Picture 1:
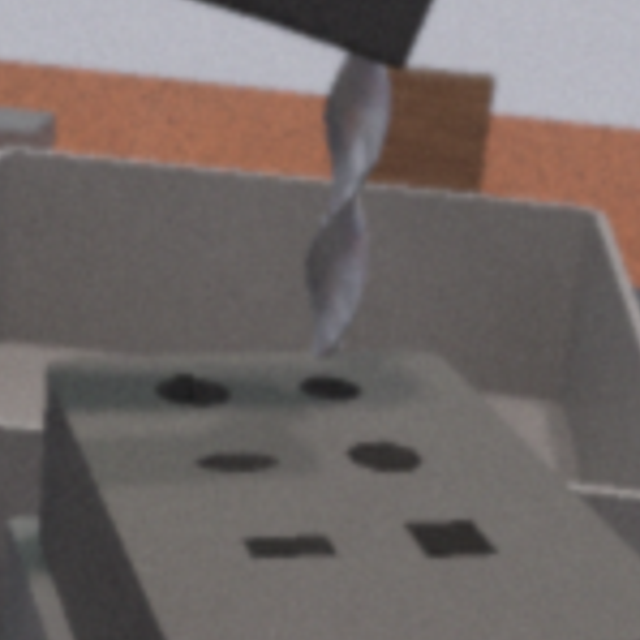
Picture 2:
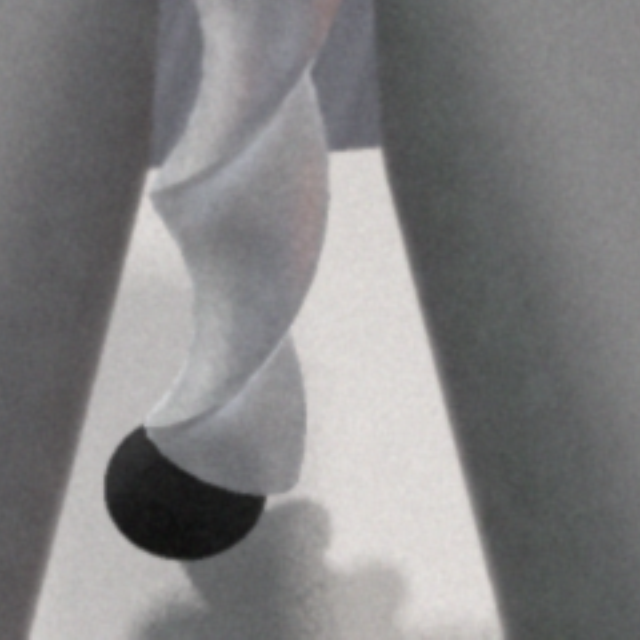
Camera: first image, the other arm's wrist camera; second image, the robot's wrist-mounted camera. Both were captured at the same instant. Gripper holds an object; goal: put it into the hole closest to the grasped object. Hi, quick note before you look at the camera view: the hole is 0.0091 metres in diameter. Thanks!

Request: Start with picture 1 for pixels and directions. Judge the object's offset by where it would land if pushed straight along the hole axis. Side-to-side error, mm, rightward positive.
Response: -1.2 mm
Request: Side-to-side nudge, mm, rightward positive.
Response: 1.2 mm
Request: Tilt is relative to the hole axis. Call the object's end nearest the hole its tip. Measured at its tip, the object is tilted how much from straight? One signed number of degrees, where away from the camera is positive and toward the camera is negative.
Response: +2°
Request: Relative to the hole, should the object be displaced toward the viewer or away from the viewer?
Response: Away from the viewer
